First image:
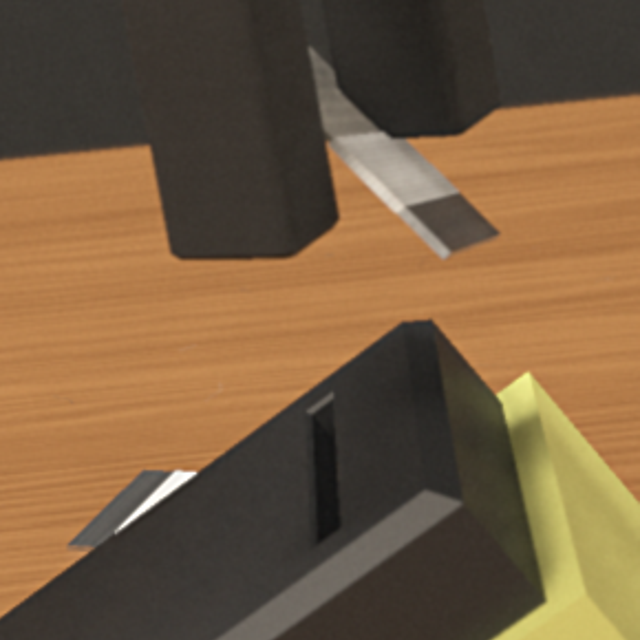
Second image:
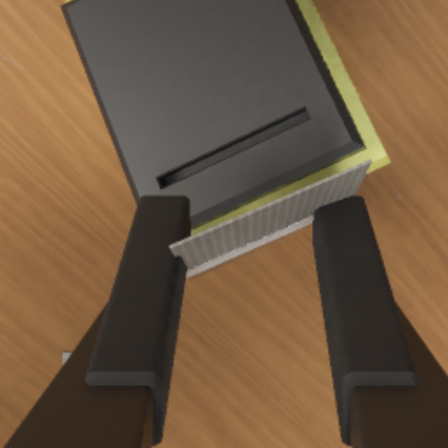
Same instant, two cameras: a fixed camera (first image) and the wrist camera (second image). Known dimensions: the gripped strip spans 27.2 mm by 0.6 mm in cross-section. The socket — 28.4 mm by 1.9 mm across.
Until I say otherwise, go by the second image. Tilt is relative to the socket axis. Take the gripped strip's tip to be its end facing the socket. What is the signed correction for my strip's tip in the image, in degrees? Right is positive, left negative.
11°
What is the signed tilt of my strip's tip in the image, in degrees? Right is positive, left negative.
-11°
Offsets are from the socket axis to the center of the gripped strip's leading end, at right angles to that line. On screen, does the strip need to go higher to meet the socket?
Yes
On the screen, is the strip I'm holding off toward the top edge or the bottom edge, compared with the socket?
bottom
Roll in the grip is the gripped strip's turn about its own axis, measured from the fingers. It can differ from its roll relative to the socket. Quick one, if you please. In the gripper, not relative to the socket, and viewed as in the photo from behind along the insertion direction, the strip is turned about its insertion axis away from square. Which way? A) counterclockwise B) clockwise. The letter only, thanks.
A
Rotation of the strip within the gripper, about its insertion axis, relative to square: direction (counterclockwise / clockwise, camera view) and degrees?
counterclockwise, 23°
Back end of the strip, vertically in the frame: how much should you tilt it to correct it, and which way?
13°, down
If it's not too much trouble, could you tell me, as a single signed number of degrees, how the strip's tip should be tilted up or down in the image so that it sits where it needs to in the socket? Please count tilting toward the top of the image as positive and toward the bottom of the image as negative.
+13°
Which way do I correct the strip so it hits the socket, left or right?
left
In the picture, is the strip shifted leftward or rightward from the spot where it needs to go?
It's shifted rightward.
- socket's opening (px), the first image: [322, 466]
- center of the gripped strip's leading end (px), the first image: [474, 246]
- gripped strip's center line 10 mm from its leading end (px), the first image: [364, 137]
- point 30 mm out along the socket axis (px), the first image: [34, 124]
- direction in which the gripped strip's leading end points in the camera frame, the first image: [0.66, 0.70, -0.27]
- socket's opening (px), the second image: [232, 148]
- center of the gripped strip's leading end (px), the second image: [268, 244]
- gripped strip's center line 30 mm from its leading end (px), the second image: [273, 203]
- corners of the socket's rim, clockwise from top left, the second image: [157, 177], [304, 107], [309, 117], [161, 187]
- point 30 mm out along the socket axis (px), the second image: [183, 135]
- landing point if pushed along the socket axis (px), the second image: [274, 242]
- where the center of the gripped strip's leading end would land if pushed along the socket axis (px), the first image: [530, 313]
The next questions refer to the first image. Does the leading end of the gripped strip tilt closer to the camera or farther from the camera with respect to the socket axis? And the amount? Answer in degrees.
closer, 16°
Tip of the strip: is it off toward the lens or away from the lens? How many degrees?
Toward the lens, 16°
